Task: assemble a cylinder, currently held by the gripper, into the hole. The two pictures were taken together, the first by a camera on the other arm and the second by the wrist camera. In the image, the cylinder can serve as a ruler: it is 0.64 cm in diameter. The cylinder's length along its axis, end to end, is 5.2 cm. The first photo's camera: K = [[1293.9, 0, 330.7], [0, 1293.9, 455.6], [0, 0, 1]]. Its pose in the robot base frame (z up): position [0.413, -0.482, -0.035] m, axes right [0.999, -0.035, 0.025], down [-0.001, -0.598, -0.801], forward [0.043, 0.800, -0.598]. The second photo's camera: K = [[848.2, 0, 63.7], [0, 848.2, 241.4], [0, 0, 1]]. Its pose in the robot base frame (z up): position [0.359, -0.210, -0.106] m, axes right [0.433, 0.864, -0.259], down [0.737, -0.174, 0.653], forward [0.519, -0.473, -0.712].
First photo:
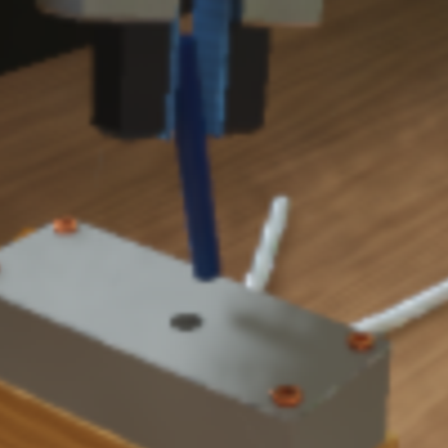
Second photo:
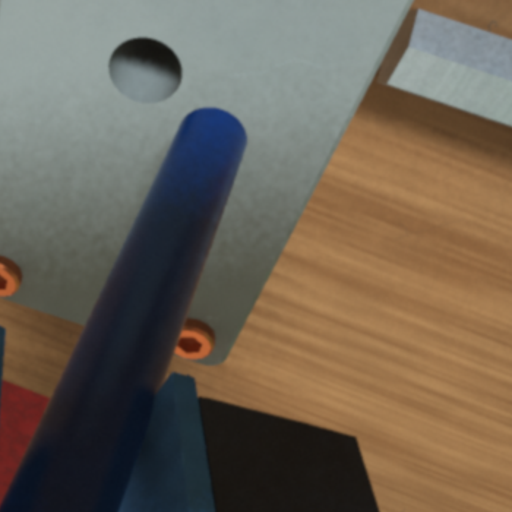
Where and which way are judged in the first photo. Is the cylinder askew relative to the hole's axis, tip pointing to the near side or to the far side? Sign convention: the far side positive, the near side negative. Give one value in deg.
3
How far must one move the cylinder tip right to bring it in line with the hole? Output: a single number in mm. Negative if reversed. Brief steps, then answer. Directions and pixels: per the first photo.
Tip at (207,273), hole at (186,321)
Gap along the axis ≈ 8.1 mm
Pushed straight in, it lands at (208,306)
Its miss has a component of 22.9 px right
Scale that way ≈ 4.62 px/mm
Offset = 22.9 / 4.62 = 5.0 mm
Answer: -5.0
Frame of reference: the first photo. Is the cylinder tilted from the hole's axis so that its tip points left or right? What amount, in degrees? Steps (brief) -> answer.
Tip at (207,273)
50 mm back along its center line: (180,50)
If it were straight, that would be at (199,44)
The difference has a component of 19.4 px left
At about 5.24 px/mm, that's 19.4 / 5.24 = 3.7 mm
Its tail end leans asin(3.7 / 50) = 4° that way, so its tip points right
Answer: right, 4°
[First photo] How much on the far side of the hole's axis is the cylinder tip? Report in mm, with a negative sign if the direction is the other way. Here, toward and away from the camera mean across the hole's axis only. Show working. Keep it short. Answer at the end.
The first photo: tip at (207,273), hole at (186,321)
The second photo: tip at (212,138), hole at (145,71)
Let g be the gap along the axis, d the offset away from the first photo's camera, and s the offset to the right in the first photo
s ≈ 5.0 mm
In the first photo it looks 10.2 mm out along the axis: 0.86 g + 0.51 d - 0.01 s = 10.2
In the second photo it looks 3.5 mm out along the axis: 0.53 g - 0.6 d + 0.6 s = 3.5
Solving: g = 8.1 mm, d = 6.4 mm
Answer: 6.4
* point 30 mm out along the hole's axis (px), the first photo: (180,193)
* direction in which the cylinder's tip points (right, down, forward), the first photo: [0.04, 0.76, 0.65]
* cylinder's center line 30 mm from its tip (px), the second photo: (116,371)
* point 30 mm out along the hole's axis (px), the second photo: (68,275)
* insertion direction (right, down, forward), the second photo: [0.26, -0.65, 0.71]
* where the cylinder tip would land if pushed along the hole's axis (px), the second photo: (223,91)
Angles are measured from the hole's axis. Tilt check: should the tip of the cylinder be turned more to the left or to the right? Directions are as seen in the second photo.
left
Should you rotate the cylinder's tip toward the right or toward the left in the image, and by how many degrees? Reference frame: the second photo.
Toward the left, 5°
